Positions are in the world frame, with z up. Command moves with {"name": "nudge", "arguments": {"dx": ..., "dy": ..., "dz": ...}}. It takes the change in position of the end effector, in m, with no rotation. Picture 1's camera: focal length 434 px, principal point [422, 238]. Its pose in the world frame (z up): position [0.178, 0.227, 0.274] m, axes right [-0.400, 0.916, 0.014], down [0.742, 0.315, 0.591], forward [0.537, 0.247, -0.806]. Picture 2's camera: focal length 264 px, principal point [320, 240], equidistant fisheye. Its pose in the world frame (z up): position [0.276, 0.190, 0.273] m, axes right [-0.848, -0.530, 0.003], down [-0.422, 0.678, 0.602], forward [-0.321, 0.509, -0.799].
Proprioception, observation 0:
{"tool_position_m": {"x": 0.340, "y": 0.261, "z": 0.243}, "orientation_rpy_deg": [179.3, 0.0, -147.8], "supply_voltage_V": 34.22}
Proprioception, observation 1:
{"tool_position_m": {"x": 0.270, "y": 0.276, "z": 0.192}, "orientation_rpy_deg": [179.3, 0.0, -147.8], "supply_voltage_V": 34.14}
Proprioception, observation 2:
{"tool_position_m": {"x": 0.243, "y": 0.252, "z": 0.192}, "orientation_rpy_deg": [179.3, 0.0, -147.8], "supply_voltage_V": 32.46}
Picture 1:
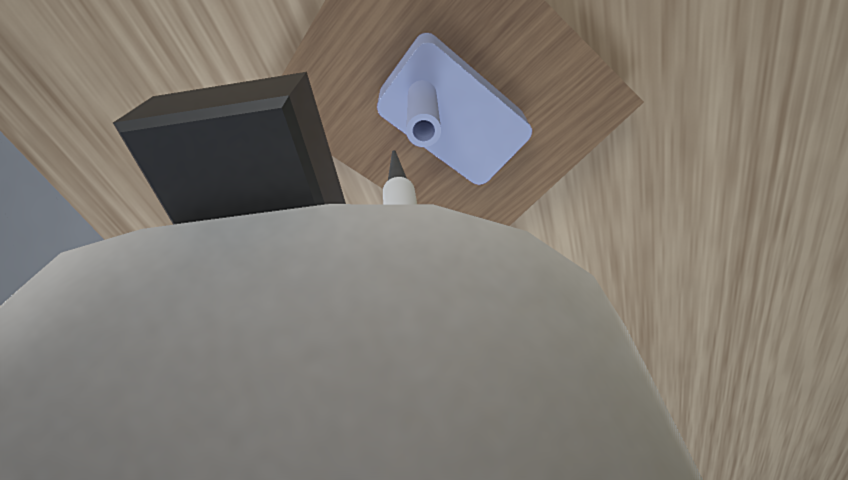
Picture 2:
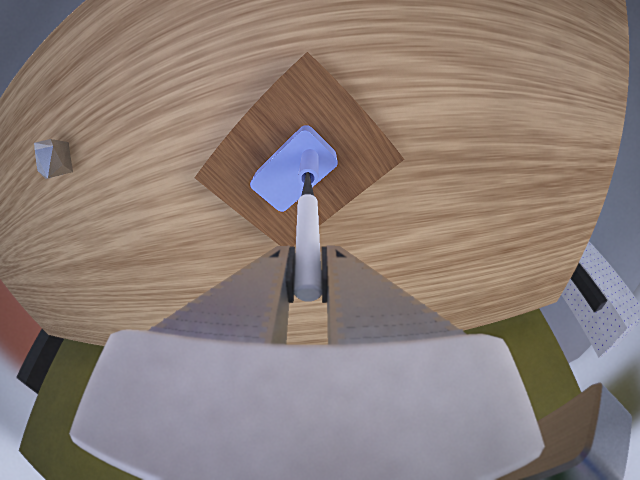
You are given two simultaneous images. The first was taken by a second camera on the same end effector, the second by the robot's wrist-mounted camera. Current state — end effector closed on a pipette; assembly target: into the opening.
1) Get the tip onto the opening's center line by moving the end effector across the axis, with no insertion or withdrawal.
{"name": "nudge", "arguments": {"dx": -0.006, "dy": 0.011, "dz": 0.000}}
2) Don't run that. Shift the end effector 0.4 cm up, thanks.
{"name": "nudge", "arguments": {"dx": 0.000, "dy": 0.000, "dz": 0.004}}
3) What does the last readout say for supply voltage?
32.46 V
